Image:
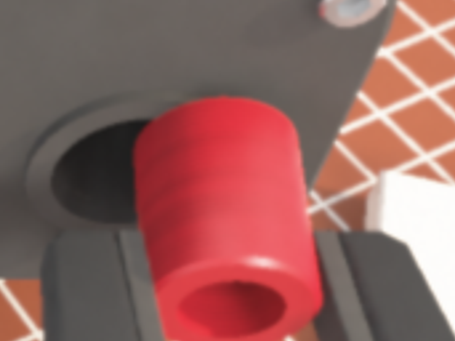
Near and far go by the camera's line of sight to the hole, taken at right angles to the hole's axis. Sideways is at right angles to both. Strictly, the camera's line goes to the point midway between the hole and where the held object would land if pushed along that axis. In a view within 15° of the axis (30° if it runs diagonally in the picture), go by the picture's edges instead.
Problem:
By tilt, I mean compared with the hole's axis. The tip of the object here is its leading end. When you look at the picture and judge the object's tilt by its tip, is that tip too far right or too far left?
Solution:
The tip is too far right.
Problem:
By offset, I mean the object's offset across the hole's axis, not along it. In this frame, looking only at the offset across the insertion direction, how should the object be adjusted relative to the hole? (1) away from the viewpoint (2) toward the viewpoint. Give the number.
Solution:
1
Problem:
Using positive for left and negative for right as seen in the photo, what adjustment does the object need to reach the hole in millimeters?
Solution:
+7.5 mm
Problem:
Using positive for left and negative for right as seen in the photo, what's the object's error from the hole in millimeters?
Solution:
-7.5 mm
